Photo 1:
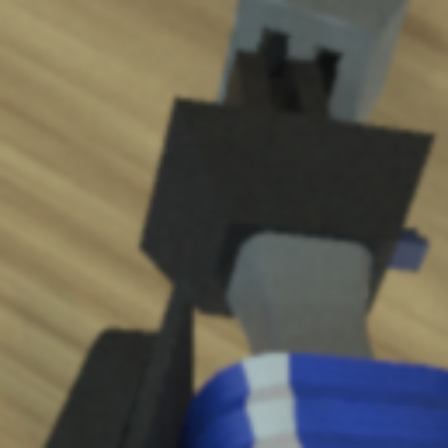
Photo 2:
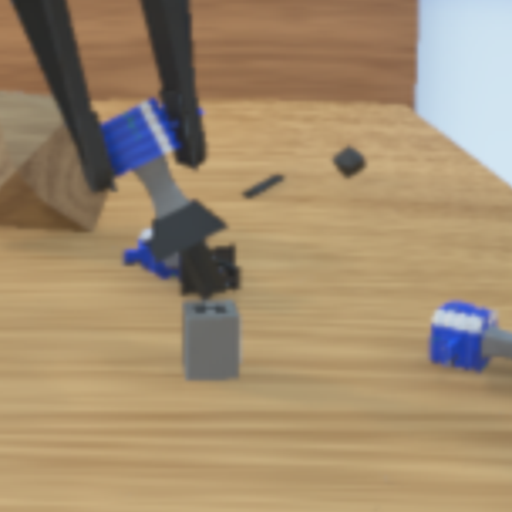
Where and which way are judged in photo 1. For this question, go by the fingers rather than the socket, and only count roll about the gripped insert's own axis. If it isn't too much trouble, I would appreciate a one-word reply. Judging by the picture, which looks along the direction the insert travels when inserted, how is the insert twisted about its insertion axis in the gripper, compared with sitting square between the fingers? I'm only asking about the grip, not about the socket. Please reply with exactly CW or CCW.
CW

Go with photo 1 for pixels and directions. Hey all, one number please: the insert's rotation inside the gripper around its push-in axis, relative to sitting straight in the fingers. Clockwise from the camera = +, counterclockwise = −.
14°

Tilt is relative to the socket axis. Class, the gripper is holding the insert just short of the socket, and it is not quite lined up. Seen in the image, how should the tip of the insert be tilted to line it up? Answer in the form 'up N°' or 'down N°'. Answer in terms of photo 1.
down 13°

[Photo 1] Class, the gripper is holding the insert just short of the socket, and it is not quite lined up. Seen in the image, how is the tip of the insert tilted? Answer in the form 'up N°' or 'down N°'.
up 13°

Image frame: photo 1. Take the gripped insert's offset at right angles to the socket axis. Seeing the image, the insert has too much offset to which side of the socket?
The left

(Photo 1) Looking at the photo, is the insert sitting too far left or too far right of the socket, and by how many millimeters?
Too far left, 1 mm

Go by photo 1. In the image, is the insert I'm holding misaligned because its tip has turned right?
No

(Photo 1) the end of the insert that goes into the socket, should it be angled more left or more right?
right
